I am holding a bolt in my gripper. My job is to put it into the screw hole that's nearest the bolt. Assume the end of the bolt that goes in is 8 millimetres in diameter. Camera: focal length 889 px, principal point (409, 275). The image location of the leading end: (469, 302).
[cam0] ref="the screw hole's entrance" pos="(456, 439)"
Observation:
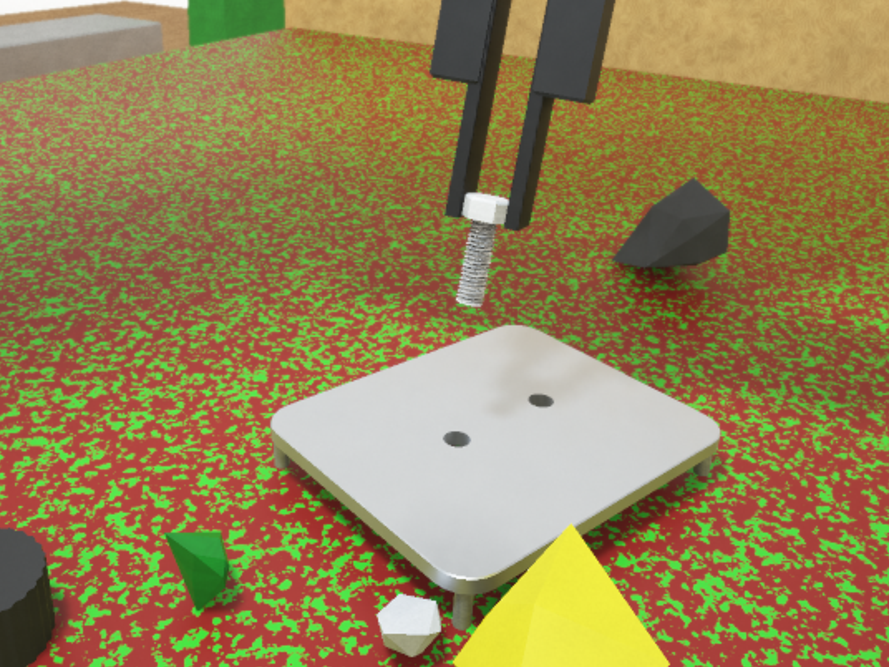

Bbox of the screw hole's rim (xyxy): [443, 431, 470, 447]
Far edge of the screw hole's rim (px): (457, 431)
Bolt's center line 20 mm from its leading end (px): (482, 235)
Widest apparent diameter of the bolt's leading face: 26 px
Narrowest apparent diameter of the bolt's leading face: 6 px
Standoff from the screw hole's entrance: 45 mm
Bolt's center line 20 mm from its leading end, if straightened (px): (474, 238)
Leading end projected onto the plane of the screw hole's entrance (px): (459, 434)

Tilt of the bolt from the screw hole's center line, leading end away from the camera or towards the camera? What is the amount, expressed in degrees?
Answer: 11.5 degrees towards

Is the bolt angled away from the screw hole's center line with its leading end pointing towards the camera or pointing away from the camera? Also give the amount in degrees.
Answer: 11.5 degrees towards

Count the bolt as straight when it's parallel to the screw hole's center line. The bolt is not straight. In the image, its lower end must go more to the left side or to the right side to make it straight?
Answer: right

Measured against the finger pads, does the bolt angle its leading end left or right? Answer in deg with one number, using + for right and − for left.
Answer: 0.0
